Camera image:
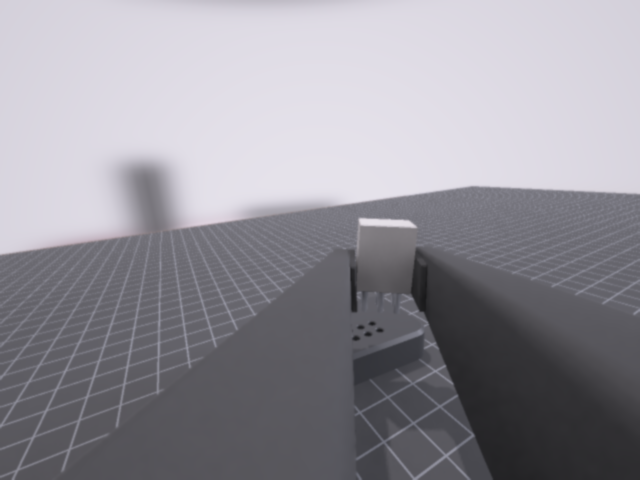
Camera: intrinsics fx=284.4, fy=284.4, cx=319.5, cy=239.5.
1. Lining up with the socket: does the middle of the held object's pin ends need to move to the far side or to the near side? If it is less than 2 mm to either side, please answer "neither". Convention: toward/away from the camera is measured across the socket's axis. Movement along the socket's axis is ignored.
Far side
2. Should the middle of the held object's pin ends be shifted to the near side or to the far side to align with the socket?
Far side
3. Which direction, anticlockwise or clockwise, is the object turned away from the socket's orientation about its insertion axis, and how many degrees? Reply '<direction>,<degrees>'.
clockwise,29
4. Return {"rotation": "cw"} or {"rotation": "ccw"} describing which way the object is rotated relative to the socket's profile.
{"rotation": "cw"}
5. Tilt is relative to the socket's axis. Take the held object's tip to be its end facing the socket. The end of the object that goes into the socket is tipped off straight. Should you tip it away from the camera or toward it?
away
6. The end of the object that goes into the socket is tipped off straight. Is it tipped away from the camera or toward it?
toward
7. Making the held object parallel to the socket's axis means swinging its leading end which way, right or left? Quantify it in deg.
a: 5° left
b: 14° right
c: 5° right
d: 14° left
c
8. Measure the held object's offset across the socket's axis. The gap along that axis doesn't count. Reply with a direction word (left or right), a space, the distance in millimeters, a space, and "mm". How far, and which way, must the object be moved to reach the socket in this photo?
left 5.2 mm
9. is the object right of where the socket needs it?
yes
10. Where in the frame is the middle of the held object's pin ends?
(379, 307)
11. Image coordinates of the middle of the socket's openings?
(364, 330)
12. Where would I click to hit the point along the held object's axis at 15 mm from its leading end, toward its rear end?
(382, 264)
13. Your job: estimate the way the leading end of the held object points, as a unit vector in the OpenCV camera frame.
[-0.03, 0.97, 0.24]
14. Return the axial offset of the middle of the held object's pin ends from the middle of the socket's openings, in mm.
13.7
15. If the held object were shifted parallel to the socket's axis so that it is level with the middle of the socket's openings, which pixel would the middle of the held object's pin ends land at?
(379, 343)
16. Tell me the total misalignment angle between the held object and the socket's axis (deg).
5
